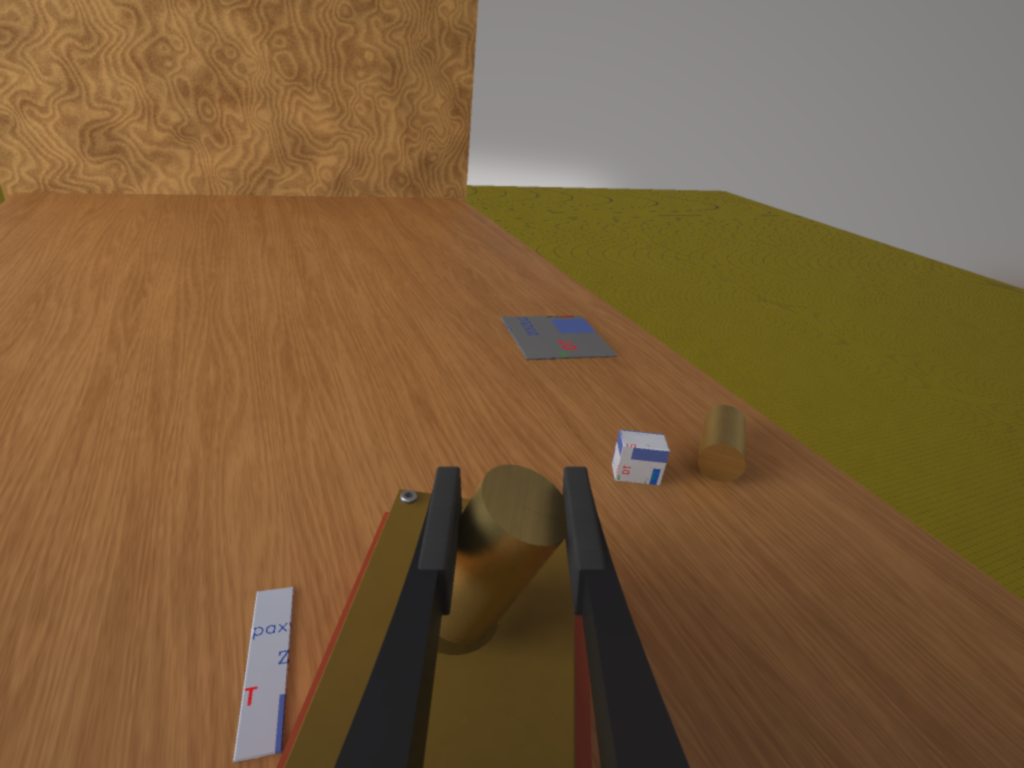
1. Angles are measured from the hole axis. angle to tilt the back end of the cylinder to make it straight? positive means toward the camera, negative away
-6°
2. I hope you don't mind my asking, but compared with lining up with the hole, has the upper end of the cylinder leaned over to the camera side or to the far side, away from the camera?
Camera side
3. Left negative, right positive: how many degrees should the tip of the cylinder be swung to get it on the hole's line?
19°
